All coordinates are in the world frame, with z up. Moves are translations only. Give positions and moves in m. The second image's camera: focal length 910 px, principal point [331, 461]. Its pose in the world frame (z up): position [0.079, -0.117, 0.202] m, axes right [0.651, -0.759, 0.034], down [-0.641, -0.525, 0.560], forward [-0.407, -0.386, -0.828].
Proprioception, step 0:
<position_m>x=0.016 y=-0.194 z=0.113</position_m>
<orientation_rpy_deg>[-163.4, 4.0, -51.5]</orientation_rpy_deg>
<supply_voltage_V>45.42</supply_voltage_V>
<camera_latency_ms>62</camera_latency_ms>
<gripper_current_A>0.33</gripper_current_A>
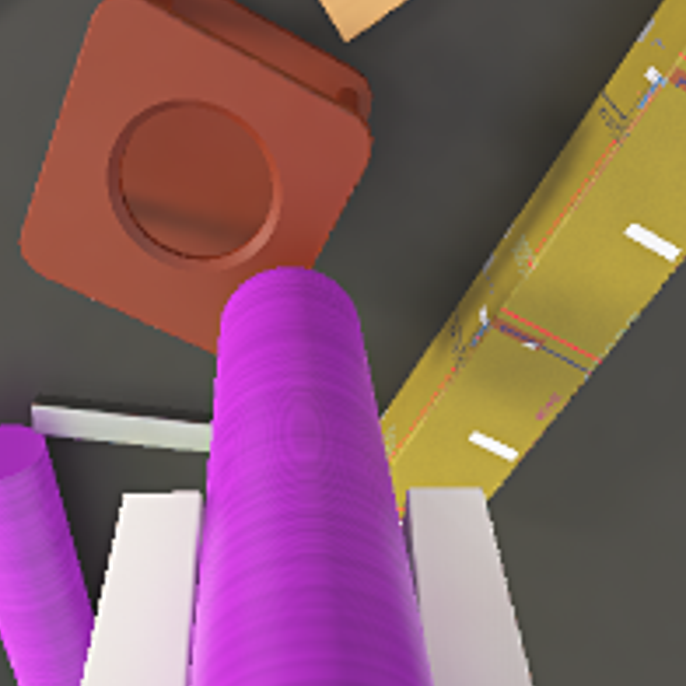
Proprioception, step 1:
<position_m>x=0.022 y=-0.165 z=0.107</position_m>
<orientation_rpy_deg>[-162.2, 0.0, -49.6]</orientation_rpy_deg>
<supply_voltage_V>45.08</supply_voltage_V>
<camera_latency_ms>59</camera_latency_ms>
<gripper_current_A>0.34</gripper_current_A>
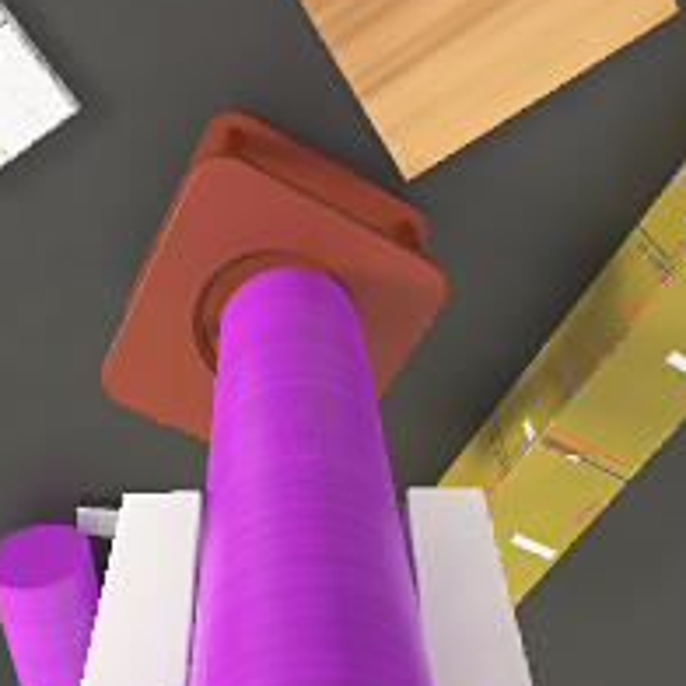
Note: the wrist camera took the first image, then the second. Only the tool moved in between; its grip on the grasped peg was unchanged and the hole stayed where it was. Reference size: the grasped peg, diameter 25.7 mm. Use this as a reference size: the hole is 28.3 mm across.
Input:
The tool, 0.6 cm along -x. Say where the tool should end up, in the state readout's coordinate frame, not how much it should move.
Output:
x=0.016 y=-0.165 z=0.107
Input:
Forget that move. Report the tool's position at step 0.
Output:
x=0.016 y=-0.194 z=0.113
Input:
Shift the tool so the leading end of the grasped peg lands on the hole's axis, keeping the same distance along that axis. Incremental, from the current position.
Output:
x=-0.003 y=0.001 z=0.000
